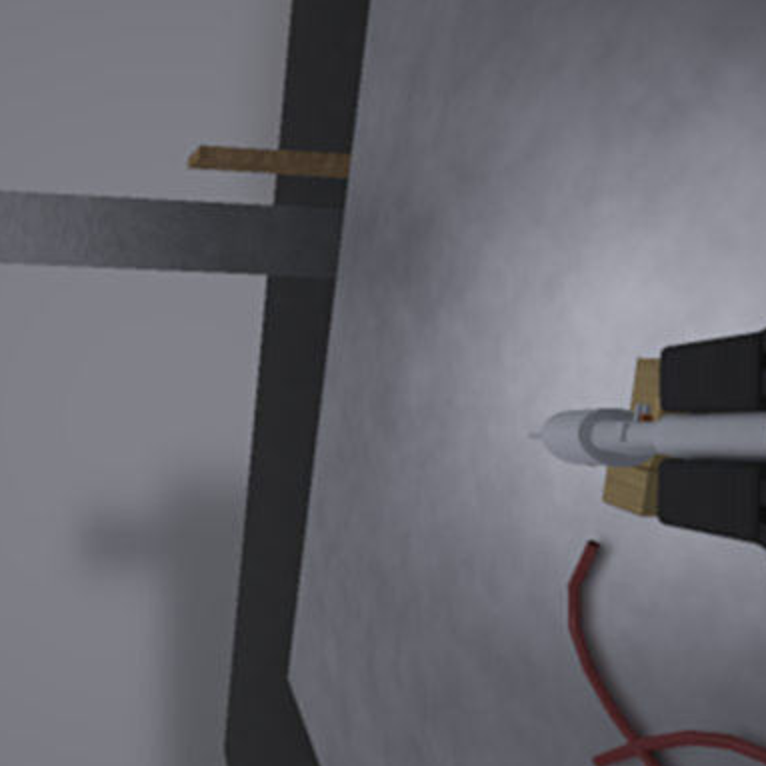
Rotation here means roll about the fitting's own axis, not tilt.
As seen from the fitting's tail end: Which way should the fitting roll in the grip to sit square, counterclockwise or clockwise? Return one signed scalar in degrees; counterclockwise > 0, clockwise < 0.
10

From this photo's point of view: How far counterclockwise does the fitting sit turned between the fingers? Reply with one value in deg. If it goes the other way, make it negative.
-10
